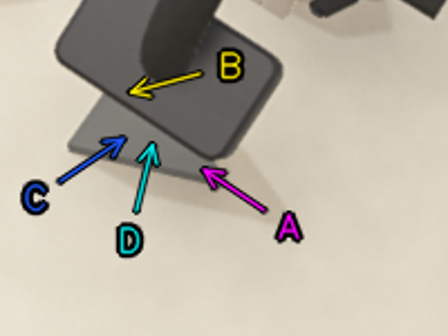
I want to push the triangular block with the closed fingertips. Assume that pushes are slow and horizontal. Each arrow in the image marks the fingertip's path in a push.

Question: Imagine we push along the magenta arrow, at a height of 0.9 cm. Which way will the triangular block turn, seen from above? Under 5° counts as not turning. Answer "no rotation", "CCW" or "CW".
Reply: no rotation
